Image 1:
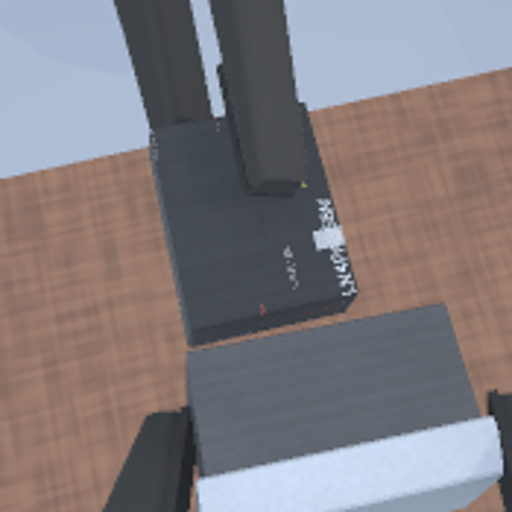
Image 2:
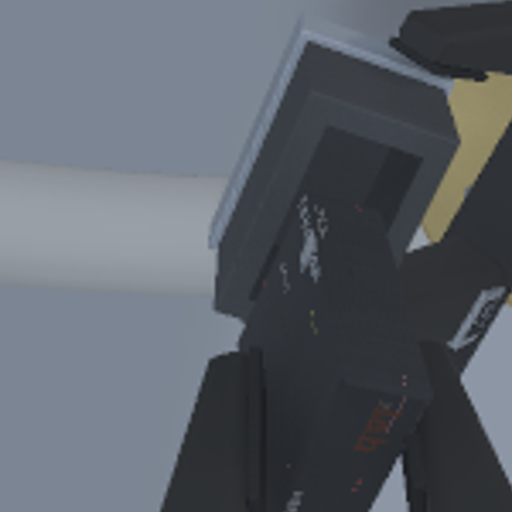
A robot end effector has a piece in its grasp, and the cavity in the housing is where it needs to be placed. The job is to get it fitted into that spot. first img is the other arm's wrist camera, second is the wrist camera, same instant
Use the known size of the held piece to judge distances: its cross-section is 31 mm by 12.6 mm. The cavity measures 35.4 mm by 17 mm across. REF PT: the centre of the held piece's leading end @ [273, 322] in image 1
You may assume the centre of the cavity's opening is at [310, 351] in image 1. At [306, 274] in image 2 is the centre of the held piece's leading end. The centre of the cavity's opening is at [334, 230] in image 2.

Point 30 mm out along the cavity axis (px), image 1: [275, 199]
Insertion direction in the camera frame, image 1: [0.22, 0.82, -0.53]
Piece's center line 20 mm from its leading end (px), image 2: [323, 365]
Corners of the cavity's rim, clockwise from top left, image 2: [326, 124], [424, 158], [341, 328], [247, 299]
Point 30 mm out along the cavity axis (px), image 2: [344, 348]
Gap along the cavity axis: 7 mm
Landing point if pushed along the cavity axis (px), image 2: [305, 248]
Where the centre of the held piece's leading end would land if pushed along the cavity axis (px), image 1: [281, 361]
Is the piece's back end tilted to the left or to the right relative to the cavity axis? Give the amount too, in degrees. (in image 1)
1° left
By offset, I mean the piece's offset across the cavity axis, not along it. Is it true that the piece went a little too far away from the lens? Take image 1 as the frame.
Yes
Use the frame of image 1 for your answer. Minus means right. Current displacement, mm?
5 mm
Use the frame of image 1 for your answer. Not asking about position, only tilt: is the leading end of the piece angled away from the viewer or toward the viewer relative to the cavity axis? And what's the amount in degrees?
7° away
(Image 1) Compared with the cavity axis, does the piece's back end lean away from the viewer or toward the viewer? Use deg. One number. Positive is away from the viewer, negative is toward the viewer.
-7
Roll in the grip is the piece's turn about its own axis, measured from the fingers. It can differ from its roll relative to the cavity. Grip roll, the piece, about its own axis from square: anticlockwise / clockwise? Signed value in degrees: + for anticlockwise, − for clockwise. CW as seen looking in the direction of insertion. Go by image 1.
-25
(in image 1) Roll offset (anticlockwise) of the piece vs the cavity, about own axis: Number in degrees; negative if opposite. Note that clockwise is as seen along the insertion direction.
1
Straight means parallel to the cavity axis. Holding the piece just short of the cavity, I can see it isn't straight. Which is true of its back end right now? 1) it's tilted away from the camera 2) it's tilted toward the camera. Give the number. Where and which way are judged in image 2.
1
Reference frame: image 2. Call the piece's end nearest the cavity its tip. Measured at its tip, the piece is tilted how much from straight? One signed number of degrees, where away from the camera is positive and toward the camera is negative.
-5°
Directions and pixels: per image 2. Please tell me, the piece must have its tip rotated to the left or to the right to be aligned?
To the right.
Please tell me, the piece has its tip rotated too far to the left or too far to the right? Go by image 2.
Too far to the left.
